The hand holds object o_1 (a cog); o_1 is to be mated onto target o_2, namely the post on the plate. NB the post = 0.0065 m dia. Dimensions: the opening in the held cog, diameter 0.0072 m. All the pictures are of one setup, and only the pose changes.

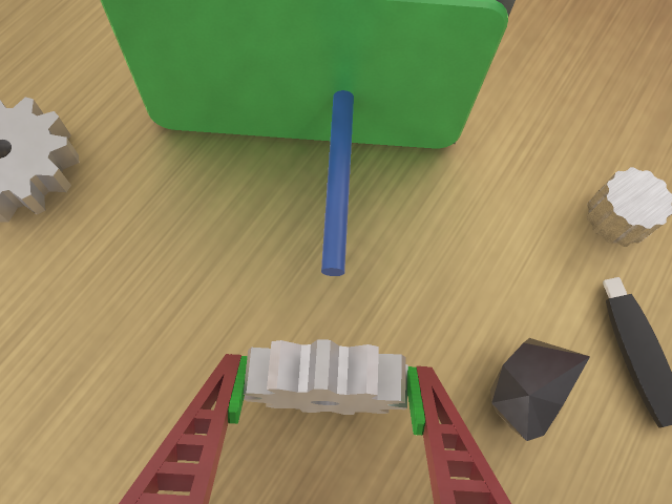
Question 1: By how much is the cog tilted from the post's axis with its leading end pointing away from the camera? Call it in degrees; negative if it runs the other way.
0.0
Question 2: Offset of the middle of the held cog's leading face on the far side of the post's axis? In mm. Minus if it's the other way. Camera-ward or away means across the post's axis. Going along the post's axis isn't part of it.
0.0
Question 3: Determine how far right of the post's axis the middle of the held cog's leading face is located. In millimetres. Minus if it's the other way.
0.0
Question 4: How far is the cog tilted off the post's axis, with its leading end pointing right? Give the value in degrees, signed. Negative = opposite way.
0.0

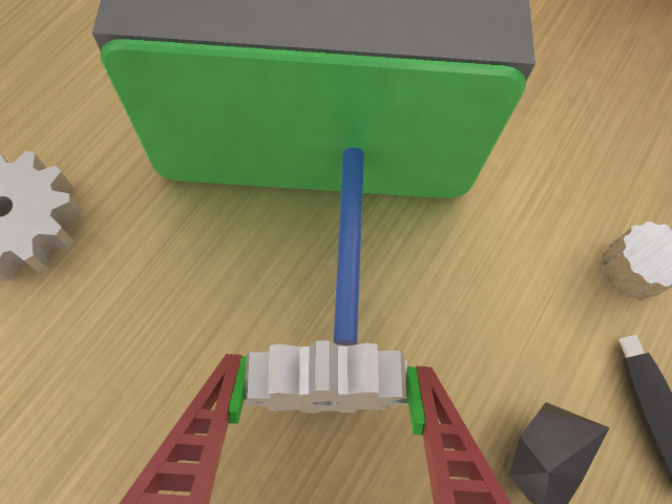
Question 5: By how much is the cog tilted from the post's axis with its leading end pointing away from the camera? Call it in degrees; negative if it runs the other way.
-0.1
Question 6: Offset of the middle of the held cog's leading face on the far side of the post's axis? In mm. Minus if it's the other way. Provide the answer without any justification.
-3.2
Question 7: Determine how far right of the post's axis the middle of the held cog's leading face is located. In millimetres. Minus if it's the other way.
-4.7
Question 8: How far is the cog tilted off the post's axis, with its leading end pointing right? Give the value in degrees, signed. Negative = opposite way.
-3.1

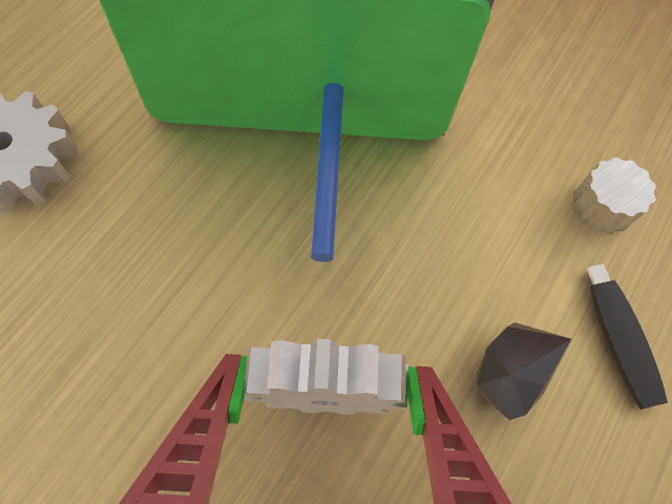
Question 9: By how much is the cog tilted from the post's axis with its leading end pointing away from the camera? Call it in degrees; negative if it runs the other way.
0.3
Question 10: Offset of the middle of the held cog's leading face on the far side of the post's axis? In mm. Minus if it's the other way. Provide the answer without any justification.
-3.5
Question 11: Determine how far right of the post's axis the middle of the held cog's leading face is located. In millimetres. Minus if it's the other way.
3.3
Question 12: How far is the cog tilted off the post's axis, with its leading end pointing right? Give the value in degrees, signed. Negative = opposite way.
-0.1

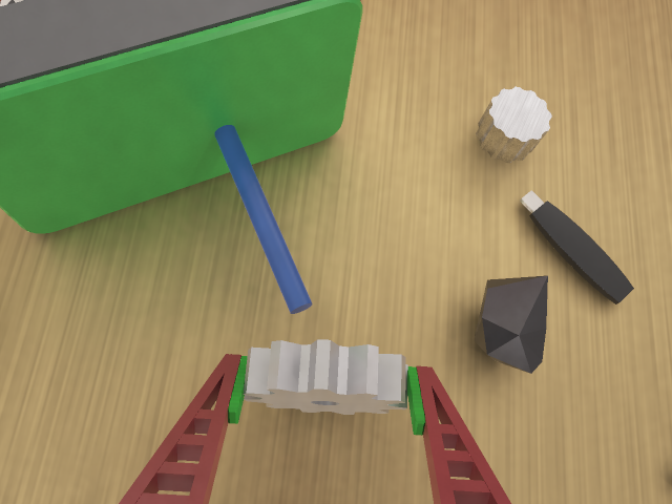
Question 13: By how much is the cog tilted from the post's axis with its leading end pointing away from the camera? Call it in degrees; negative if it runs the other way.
6.3
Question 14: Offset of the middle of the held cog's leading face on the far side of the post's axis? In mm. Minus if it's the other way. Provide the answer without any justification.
-1.9
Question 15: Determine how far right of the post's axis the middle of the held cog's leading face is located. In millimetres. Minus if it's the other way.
1.0
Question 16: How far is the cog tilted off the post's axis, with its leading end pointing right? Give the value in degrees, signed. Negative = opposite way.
26.7

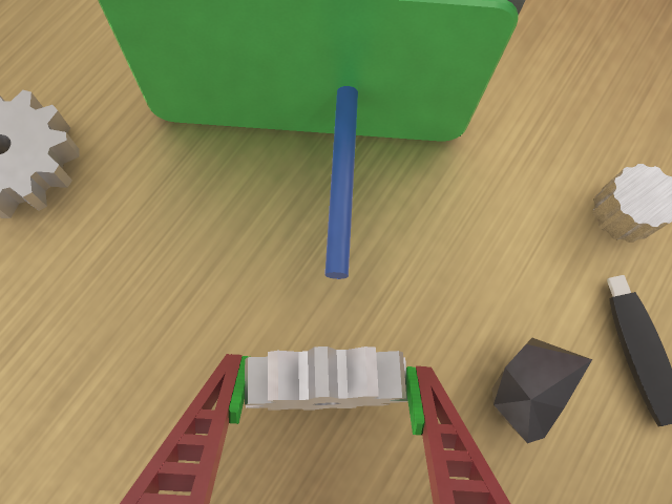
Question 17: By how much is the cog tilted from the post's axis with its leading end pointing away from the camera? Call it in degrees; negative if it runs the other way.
0.0
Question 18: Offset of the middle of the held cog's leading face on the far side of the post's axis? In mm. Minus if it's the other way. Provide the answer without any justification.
-1.6
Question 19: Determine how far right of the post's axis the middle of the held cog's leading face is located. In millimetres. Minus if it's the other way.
-1.6
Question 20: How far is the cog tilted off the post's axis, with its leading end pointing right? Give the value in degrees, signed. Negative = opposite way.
-5.4

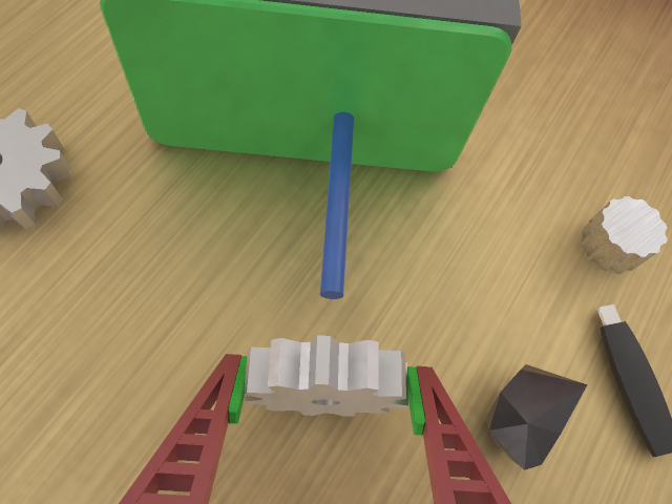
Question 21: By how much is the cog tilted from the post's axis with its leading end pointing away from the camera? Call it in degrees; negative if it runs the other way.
0.8
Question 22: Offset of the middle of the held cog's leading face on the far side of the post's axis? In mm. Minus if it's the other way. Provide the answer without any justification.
0.0
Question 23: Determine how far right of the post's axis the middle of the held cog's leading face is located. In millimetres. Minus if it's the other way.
0.0
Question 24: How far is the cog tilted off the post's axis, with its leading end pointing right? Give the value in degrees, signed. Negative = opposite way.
-1.8

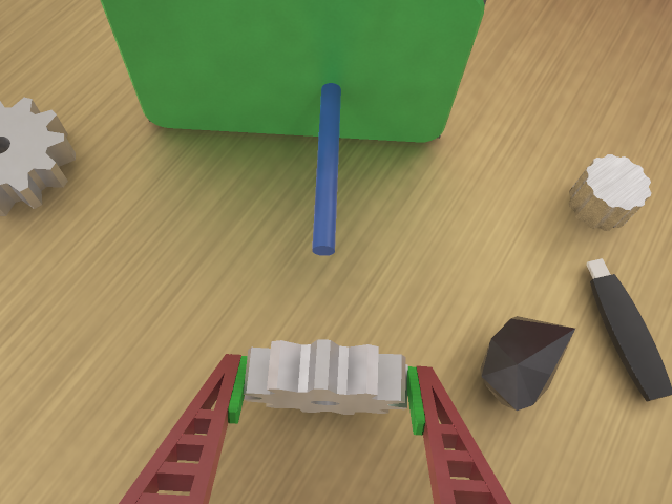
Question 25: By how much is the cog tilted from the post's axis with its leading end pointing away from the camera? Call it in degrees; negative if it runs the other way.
-3.5
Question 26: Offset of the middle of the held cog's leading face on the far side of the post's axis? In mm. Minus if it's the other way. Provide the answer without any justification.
-0.2
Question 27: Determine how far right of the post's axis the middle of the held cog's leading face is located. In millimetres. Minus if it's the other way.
2.4
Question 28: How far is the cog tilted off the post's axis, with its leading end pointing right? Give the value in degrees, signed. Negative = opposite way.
1.1

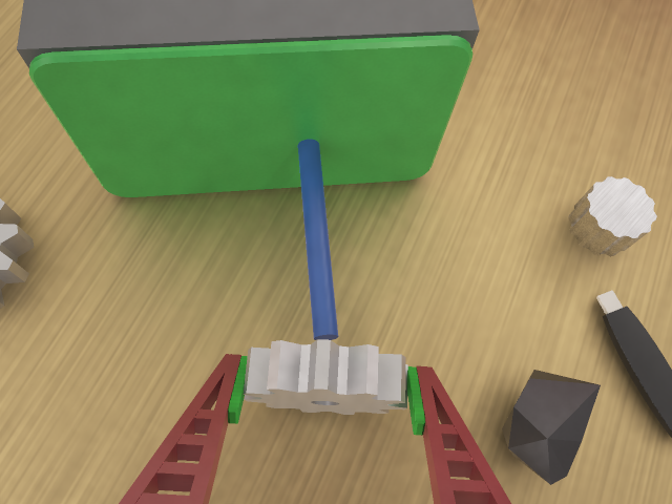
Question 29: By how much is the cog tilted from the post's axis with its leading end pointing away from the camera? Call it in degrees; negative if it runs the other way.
0.3
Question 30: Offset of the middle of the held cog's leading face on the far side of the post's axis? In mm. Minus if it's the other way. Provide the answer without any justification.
1.7
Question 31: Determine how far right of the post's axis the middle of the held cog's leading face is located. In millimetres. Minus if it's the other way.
-0.1
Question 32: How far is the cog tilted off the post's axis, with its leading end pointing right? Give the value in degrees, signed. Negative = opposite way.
8.6
